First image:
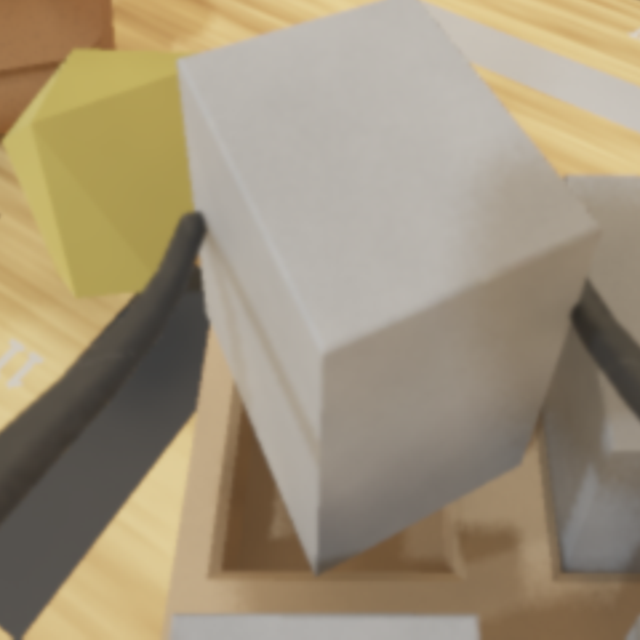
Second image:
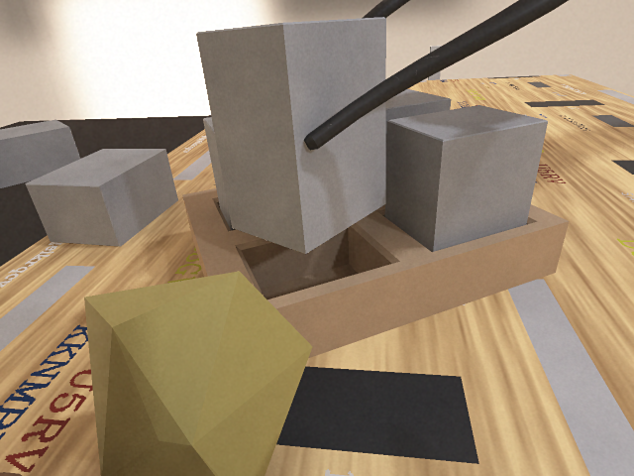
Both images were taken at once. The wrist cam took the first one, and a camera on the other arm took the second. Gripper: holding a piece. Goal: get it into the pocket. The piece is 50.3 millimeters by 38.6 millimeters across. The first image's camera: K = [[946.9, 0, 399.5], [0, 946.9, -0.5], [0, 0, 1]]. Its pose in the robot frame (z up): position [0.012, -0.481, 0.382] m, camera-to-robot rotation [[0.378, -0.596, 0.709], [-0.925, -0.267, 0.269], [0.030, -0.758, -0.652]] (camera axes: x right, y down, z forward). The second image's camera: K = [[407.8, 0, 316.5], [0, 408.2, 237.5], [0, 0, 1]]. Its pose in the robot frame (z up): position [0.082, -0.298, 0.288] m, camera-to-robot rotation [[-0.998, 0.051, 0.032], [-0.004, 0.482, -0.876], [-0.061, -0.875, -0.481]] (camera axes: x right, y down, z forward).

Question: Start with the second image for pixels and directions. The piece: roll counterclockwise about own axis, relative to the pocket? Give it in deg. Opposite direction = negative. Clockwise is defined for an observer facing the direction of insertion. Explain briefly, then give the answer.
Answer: Across its leading end, its midline runs from (278, 207) to (349, 227)
Matched to the pocket, that would run from (295, 201) to (330, 234)
So it's rolled about 28° counterclockwise
Answer: 28
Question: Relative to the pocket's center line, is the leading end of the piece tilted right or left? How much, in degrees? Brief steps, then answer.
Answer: Leading end at (311, 216)
50 mm back along its center line: (299, 85)
If it were straight, that would be at (301, 85)
The difference has a component of 1.7 px left
At about 2.89 px/mm, that's 1.7 / 2.89 = 0.6 mm
Its back end leans asin(0.6 / 50) = 1° that way, so its leading end points right
Answer: 1° right
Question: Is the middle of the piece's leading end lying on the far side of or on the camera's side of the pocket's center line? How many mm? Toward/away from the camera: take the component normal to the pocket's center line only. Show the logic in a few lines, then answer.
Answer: The second image: leading end at (311, 216), pocket at (312, 252)
The first image: leading end at (356, 387), pocket at (343, 418)
Let g be the gap along the axis, d the offset away from the second image's camera, and s the offset to the right in the second image
s ≈ 0.6 mm
In the second image it looks 14.6 mm out along the axis: 0.86 g + 0.51 d = 14.6
In the first image it looks 2.4 mm across the axis (right is positive): 0.92 d - 0.39 s = 2.4
Solving: g = 15.3 mm, d = 2.9 mm
Answer: 2.9 mm to the far side
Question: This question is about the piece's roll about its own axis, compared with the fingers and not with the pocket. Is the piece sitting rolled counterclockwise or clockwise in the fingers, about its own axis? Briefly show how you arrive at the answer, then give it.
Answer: Across its leading end, its midline runs from (278, 207) to (349, 227)
Square in the fingers, that would run from (295, 201) to (330, 234)
So it's rolled about 28° counterclockwise
Answer: counterclockwise
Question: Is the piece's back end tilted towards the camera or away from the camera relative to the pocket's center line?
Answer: away
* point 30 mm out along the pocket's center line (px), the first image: (342, 337)
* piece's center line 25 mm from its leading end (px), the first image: (362, 312)
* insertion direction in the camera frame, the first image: [-0.03, 0.76, 0.65]
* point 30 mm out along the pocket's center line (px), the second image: (307, 185)
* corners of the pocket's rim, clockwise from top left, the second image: (240, 246), (347, 220), (393, 260), (265, 296)
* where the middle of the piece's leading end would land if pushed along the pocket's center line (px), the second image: (313, 249)
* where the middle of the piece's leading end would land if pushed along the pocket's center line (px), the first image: (356, 426)
